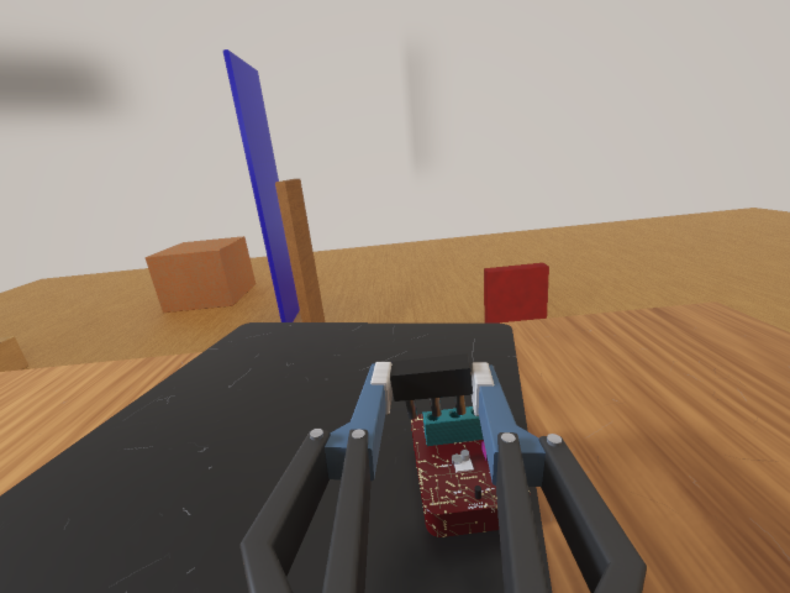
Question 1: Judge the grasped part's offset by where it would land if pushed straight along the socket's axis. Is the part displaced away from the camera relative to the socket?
No
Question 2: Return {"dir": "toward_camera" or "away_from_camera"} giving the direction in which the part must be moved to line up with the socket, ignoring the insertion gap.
{"dir": "away_from_camera"}
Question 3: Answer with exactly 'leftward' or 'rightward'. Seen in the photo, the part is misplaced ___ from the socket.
leftward
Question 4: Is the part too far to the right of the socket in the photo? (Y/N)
N
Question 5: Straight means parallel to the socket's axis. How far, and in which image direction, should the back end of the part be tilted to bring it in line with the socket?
4.0° to the right
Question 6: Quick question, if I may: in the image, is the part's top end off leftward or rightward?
It is off 4.0° leftward.
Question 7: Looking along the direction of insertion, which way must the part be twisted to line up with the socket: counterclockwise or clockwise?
counterclockwise
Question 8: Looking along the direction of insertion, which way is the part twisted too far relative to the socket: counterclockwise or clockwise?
clockwise
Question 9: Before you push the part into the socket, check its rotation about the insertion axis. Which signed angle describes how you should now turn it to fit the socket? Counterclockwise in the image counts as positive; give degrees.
+8.4°
